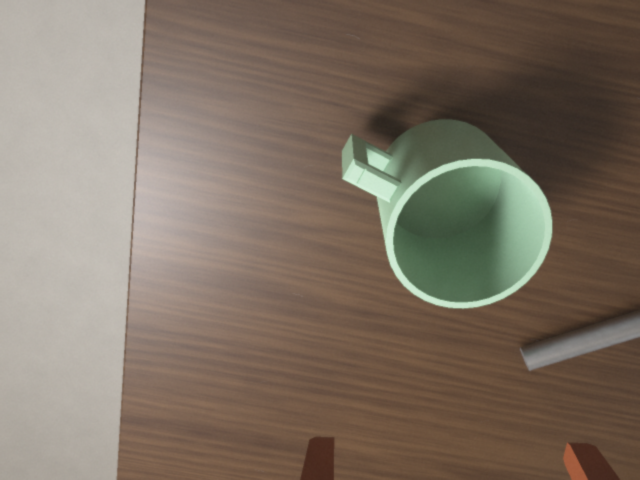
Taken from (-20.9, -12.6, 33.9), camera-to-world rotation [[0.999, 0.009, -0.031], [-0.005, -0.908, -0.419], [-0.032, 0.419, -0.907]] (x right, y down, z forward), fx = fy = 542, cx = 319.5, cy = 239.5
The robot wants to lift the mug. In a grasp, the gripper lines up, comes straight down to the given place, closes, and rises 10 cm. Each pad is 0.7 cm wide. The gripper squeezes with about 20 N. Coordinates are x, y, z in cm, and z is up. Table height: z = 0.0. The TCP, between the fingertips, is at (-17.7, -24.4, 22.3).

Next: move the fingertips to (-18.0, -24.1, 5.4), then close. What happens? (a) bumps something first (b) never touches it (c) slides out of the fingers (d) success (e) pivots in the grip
d
